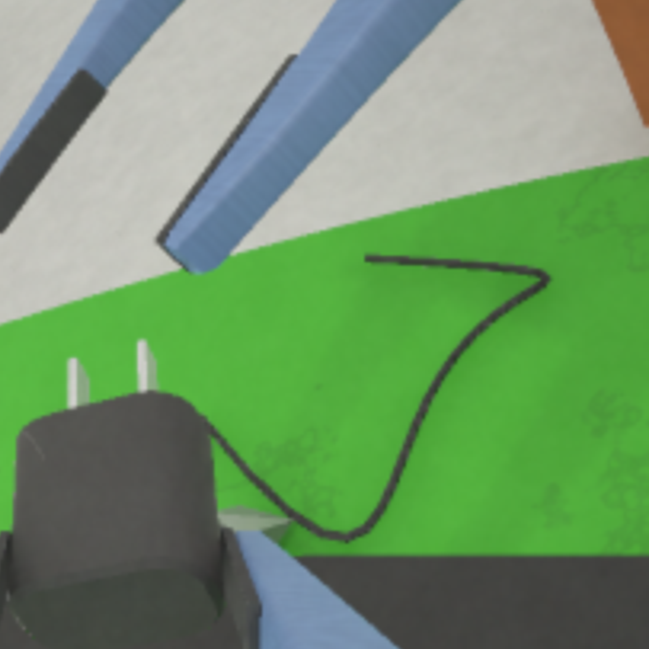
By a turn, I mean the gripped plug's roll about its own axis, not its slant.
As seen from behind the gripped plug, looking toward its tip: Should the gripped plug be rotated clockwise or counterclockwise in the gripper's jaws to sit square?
Clockwise
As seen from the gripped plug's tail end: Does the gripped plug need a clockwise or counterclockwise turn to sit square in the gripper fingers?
Clockwise
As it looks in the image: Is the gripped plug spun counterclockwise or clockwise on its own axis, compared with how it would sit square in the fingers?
Counterclockwise
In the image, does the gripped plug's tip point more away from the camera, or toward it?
Away
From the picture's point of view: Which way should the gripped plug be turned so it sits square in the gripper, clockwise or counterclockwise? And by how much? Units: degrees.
Clockwise, 19°
